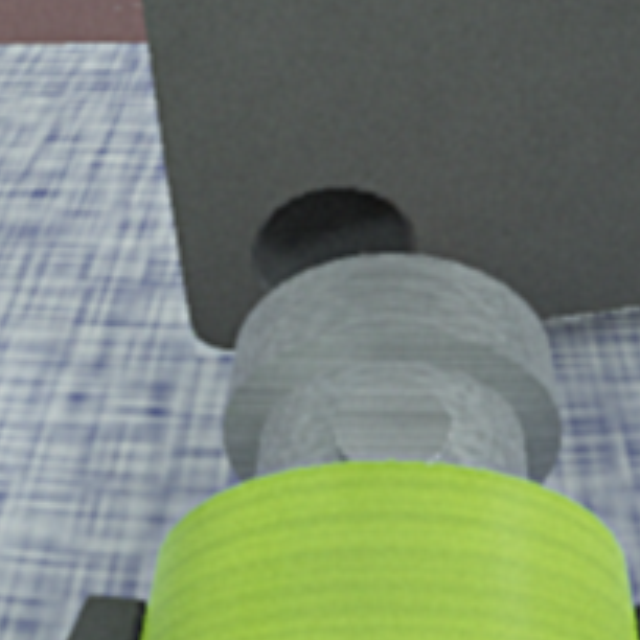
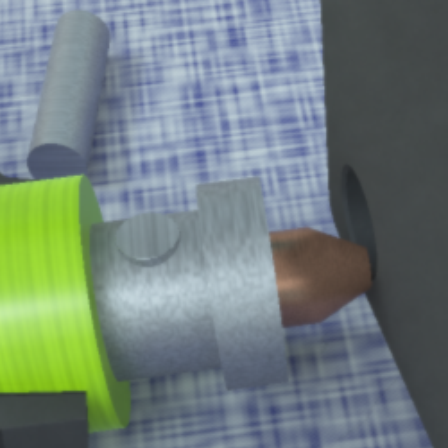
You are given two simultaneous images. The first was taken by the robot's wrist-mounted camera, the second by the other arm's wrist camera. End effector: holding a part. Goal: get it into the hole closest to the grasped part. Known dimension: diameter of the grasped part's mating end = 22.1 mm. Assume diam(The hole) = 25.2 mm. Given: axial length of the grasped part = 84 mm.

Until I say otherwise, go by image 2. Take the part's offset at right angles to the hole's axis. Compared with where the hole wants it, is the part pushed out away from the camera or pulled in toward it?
Pulled in
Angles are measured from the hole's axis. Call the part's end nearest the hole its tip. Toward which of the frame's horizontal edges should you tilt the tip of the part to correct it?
Toward the top edge
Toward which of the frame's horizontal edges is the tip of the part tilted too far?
Toward the bottom edge
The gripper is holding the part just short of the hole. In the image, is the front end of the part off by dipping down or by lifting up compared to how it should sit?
down
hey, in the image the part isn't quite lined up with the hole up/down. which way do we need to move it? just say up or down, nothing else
up
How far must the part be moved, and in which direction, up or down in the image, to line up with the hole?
10.4 mm up
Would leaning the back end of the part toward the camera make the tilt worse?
No
